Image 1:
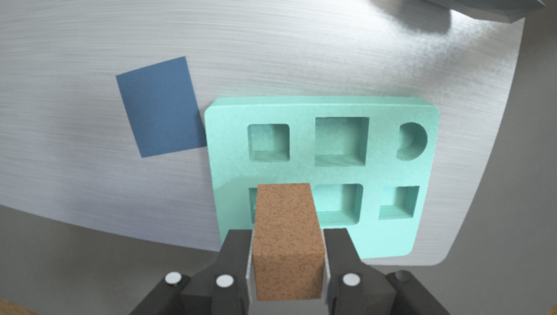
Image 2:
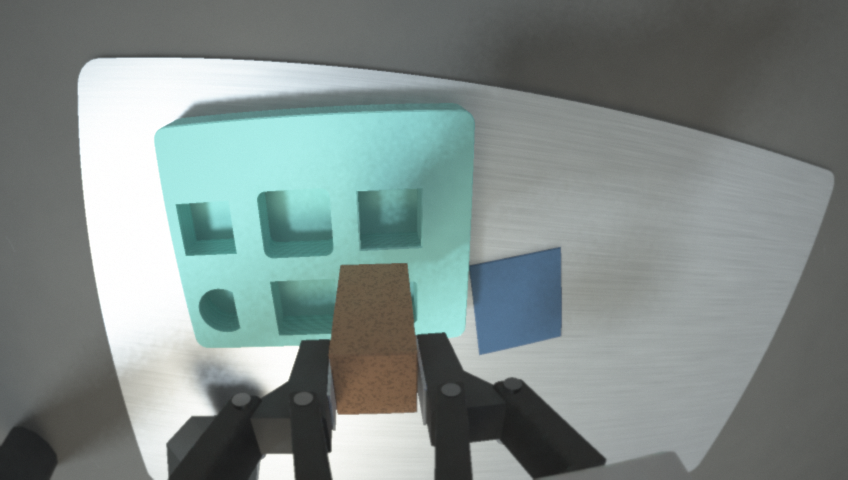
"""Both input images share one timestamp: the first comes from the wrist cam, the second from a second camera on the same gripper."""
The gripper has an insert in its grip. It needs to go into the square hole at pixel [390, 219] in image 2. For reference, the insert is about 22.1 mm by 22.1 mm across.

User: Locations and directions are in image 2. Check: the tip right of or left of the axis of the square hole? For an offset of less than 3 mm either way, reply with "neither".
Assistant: left
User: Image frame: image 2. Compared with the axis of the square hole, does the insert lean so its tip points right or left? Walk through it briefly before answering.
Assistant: Tip at [375, 291]
30 mm back along its center line: [375, 347]
If it were straight, that would be at [379, 344]
The difference has a component of 4.5 px left
At about 3.48 px/mm, that's 4.5 / 3.48 = 1.3 mm
Its tail end leans asin(1.3 / 30) = 2° that way, so its tip points right
Answer: right
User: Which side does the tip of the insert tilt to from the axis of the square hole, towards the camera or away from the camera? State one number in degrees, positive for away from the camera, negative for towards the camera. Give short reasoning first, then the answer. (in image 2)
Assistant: If it were straight, the insert would be seen about 30° from end-on
It's seen about 33° from end-on
Its tail end leans 33 - 30 = 3° away from the camera, so its tip points towards the camera
Answer: -3
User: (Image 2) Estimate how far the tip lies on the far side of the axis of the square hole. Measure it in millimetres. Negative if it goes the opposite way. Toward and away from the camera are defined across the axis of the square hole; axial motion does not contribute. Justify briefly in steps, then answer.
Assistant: Image 2: tip at [375, 291], square hole at [390, 219]
Image 1: tip at [284, 205], square hole at [271, 207]
Let g be the gap along the axis, d the offset away from image 2's camera, and s the offset to the right in image 2
s ≈ -8.1 mm
In image 2 it looks 23.1 mm out along the axis: 0.38 g + 0.92 d + 0.06 s = 23.1
In image 1 it looks -1.2 mm out along the axis: 0.55 g - 0.82 d + 0.13 s = -1.2
Solving: g = 23.5 mm, d = 15.9 mm
Answer: 15.9
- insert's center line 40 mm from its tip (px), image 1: [288, 265]
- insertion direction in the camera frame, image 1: [0.02, -0.42, 0.91]
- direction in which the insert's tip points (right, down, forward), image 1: [-0.02, -0.38, 0.92]
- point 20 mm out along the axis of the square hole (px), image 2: [394, 242]
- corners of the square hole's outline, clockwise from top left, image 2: [357, 191], [421, 189], [421, 246], [360, 249]
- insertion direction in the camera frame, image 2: [-0.12, -0.41, 0.90]
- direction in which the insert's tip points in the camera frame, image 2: [-0.08, -0.44, 0.89]
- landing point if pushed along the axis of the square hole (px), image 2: [373, 260]
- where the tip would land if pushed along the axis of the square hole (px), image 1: [284, 179]
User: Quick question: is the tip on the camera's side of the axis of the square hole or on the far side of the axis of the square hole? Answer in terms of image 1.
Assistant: camera's side
